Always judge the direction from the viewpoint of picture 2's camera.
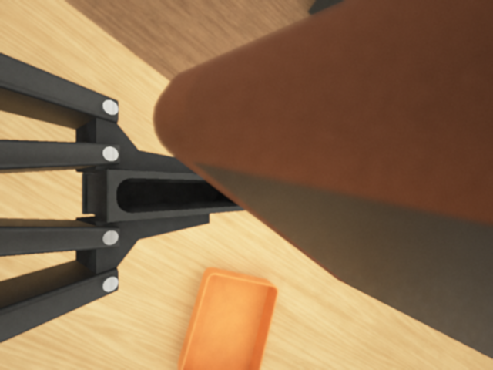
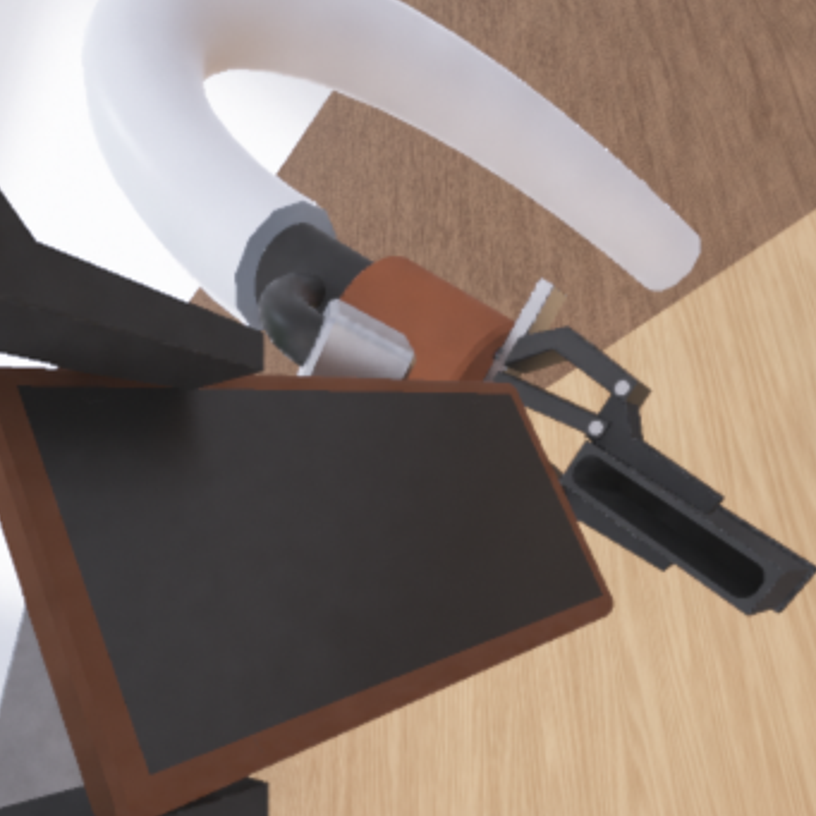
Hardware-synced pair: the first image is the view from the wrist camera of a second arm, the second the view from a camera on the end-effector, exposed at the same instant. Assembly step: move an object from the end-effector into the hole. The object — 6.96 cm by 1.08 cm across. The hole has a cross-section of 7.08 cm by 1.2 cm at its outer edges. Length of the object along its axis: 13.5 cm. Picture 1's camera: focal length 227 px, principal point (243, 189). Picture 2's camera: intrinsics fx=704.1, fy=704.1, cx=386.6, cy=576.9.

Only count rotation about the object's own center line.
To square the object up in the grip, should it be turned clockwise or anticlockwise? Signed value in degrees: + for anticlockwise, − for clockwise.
-22.3
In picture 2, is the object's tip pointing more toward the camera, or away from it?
Away
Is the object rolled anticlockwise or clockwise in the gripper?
Anticlockwise
